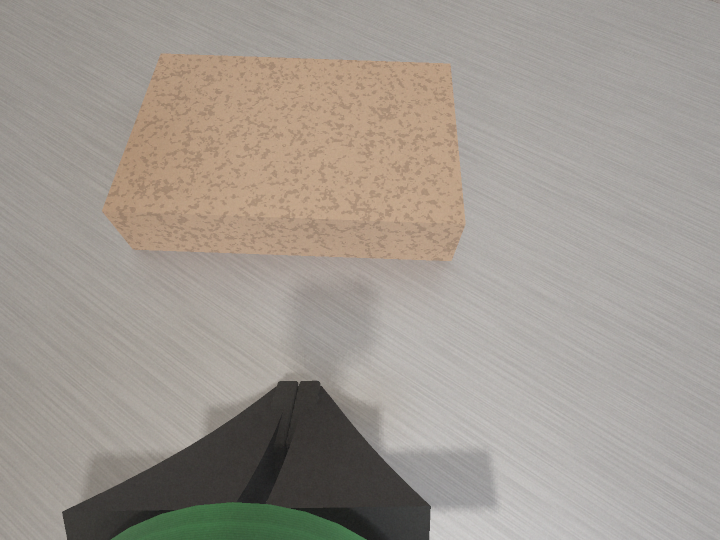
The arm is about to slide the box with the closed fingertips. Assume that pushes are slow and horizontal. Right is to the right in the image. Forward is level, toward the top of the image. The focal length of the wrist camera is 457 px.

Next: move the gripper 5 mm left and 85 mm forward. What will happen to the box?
It slides along with almost no turn.

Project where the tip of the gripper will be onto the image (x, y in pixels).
[299, 183]

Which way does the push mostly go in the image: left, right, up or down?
up

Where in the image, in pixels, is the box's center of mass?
[299, 152]

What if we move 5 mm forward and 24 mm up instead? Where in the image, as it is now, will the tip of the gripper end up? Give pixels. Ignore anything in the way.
[291, 360]

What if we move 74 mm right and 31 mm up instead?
[584, 372]
